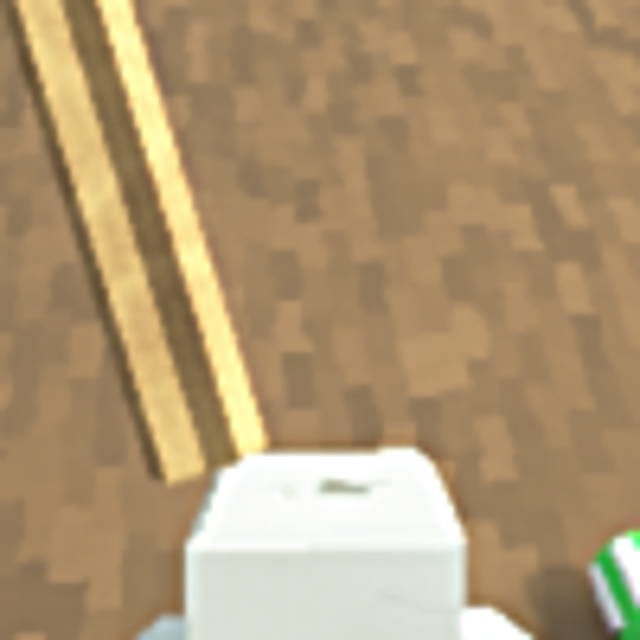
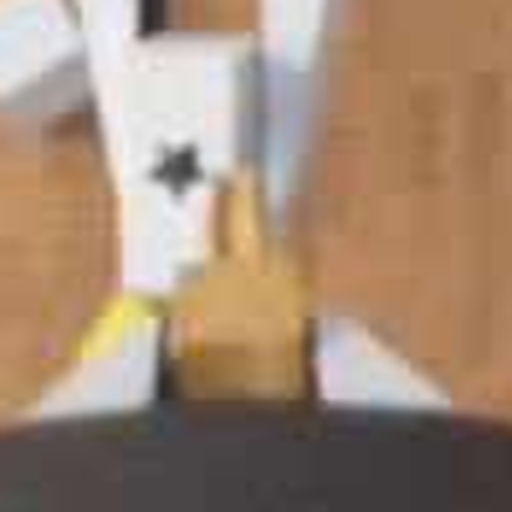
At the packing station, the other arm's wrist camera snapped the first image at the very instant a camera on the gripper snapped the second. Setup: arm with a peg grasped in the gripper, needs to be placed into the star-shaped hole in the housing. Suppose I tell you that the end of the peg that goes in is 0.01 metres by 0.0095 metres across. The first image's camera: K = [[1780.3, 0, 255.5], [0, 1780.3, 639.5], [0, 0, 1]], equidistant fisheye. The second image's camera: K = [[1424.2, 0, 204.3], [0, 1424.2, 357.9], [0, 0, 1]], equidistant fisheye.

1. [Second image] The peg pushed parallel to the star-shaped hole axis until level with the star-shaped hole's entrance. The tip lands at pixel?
(234, 192)
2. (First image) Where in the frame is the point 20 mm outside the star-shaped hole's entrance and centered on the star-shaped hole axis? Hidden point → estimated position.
(317, 237)
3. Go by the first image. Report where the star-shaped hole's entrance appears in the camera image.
(324, 488)
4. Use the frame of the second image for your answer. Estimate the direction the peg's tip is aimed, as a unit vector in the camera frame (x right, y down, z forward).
[0.01, -0.34, 0.94]
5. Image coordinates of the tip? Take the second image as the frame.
(232, 194)
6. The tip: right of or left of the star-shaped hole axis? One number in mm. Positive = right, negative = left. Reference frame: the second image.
9.4
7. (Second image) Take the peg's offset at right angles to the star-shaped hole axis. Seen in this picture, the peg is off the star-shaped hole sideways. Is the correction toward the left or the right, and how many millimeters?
Toward the left, 9.4 mm
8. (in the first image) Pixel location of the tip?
(209, 469)
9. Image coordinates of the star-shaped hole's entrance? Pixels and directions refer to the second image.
(177, 169)
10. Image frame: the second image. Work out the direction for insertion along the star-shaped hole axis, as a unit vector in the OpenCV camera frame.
[0.27, -0.33, 0.91]
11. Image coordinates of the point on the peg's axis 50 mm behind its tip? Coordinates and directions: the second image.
(235, 287)
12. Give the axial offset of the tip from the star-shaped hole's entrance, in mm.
1.2 mm
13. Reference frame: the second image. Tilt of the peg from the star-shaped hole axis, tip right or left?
Left
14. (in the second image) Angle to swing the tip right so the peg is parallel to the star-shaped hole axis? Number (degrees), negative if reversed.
15
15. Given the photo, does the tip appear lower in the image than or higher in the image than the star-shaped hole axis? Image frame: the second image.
Lower
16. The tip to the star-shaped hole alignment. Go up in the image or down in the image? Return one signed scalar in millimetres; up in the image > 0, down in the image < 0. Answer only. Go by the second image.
3.2
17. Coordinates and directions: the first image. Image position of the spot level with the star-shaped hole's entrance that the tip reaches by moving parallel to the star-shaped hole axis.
(209, 484)
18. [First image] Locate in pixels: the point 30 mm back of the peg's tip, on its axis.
(99, 119)
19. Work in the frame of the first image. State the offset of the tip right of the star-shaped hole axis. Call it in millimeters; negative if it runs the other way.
-9.3
